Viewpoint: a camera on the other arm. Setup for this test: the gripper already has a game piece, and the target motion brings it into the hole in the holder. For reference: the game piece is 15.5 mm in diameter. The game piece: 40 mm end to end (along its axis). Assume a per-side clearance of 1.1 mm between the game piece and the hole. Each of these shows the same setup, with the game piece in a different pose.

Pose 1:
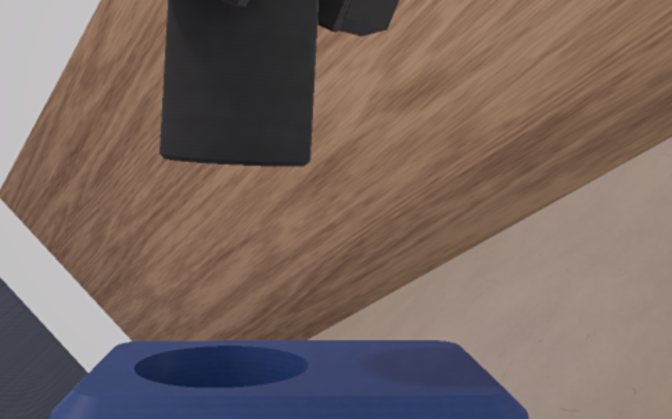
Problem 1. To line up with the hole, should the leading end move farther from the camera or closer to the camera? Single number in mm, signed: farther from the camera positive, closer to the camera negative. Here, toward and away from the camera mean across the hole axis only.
1
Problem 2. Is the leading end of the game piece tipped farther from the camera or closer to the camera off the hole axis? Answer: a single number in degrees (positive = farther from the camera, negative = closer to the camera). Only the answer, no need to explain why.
3.1
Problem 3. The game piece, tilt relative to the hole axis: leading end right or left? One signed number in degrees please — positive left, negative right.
3.0
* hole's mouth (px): (221, 364)

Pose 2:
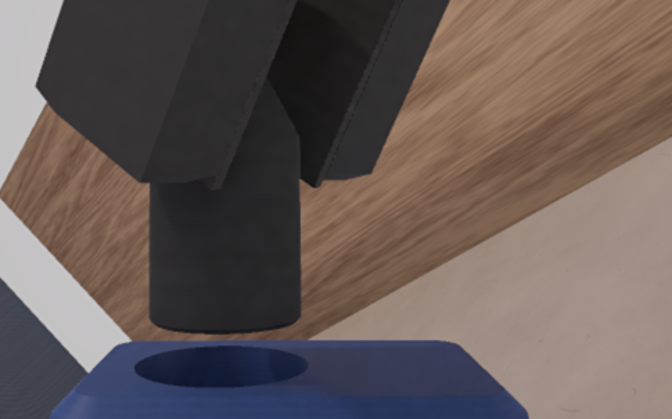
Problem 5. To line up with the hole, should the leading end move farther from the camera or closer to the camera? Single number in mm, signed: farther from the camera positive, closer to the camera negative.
0
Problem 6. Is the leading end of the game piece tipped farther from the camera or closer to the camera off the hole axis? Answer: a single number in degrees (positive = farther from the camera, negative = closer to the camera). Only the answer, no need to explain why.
-0.3
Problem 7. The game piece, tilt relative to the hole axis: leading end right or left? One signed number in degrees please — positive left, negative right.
-0.3
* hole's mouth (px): (221, 364)

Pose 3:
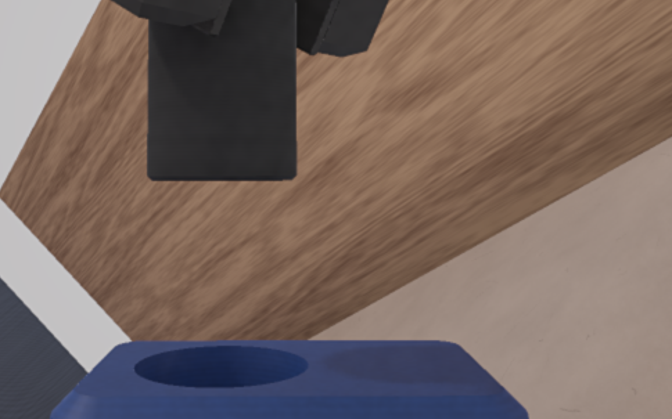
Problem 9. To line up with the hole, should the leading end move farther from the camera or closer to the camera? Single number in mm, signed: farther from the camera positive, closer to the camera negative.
0
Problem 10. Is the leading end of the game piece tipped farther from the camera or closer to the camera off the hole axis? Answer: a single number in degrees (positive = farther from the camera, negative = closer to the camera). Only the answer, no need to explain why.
0.0
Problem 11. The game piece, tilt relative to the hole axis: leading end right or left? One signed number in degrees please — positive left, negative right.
0.0
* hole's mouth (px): (221, 364)

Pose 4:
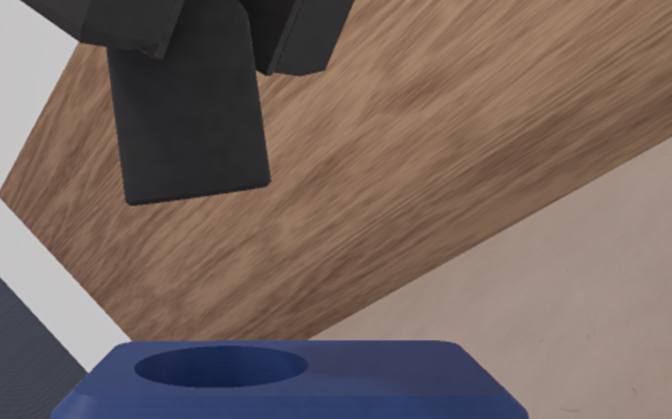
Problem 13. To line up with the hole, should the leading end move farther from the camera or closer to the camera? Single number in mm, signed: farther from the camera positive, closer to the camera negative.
-2
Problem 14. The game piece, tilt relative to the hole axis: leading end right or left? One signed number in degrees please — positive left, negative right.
-7.8
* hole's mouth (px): (221, 364)

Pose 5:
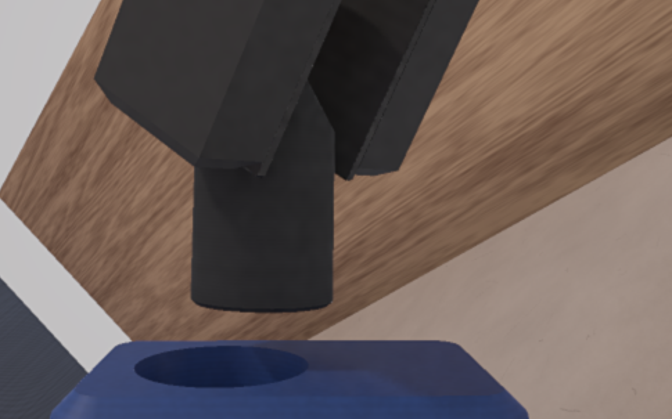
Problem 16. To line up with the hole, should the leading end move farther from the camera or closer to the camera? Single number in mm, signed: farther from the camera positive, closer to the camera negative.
-5
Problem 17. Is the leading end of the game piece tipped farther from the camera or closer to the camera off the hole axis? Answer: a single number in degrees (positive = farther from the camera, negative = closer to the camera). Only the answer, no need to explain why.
-1.4
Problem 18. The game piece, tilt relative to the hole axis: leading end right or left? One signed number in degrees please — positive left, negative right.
1.2
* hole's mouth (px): (221, 364)

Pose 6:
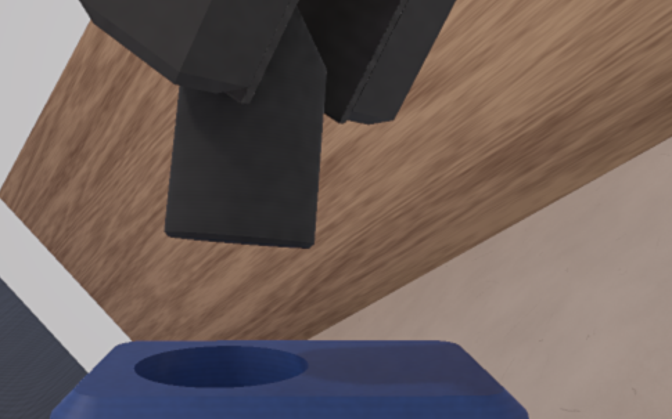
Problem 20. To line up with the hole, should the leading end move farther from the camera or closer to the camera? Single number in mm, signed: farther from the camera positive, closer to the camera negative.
1
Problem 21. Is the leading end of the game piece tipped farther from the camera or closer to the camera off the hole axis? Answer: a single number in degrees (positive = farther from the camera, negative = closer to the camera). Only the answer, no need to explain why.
-6.1
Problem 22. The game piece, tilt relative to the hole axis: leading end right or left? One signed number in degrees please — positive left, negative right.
5.1
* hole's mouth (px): (221, 364)

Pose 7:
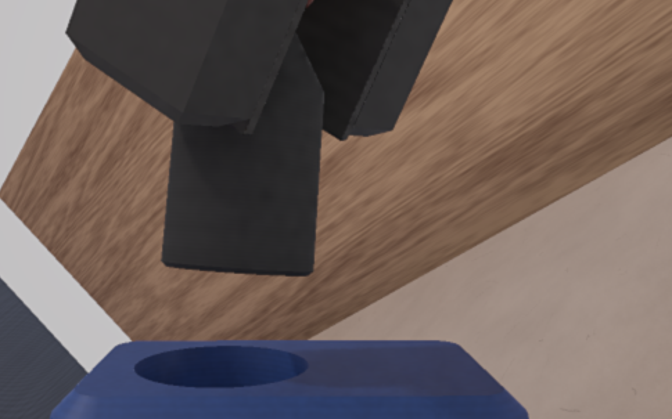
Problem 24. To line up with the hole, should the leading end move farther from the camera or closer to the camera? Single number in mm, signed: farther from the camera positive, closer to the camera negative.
1
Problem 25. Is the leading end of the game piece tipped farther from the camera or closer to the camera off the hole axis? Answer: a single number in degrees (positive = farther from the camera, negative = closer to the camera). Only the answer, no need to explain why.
-4.8
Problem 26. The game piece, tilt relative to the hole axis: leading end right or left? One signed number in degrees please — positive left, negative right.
4.4
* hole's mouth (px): (221, 364)

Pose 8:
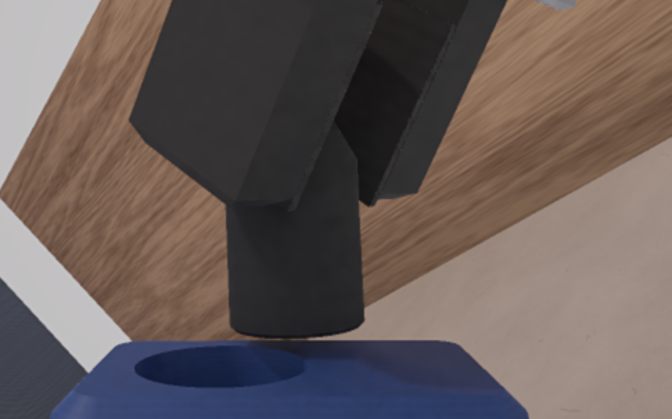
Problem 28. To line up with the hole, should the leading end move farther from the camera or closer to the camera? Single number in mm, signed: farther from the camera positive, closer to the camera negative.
-10
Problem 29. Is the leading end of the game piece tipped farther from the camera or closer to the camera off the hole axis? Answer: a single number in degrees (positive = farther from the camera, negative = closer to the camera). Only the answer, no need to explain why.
-0.1
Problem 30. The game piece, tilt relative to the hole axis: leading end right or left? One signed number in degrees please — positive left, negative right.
-2.2
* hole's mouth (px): (221, 364)
